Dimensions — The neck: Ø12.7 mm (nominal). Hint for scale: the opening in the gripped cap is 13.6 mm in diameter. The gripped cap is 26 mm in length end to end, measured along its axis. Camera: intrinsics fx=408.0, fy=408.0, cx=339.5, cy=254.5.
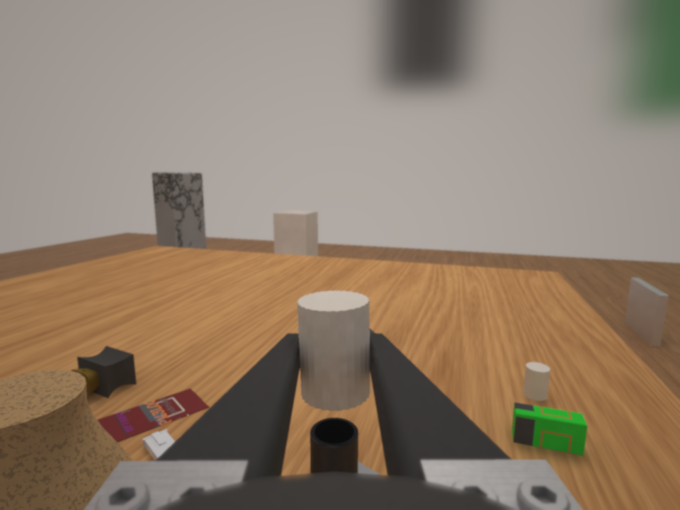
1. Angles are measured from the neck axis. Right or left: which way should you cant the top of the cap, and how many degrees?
Right, 1.6 degrees
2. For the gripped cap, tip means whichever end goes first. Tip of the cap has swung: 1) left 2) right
2
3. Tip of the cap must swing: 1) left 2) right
1
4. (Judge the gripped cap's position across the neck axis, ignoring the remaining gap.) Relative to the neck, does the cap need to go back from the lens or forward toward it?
Forward toward the lens, 6.3 mm.
